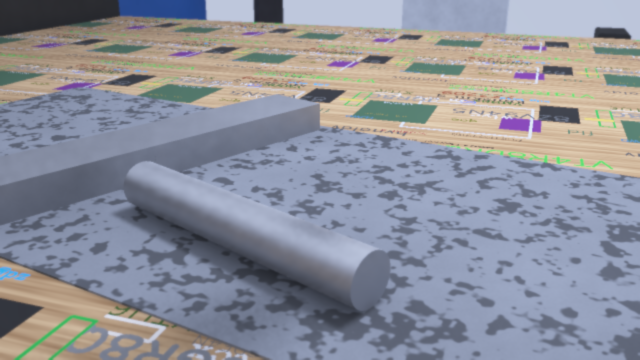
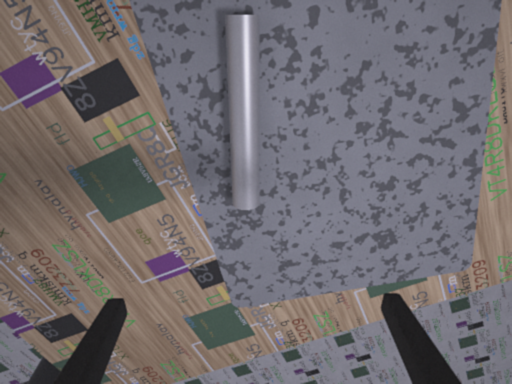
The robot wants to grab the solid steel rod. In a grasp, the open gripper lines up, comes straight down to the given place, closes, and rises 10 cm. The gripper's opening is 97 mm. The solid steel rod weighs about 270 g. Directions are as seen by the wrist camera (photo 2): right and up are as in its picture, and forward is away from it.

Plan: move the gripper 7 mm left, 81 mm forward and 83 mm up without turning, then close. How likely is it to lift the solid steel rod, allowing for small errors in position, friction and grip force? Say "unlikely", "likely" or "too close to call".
too close to call

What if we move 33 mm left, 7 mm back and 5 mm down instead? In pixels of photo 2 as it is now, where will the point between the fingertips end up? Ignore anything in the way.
(161, 322)

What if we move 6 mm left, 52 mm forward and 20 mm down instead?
(243, 308)
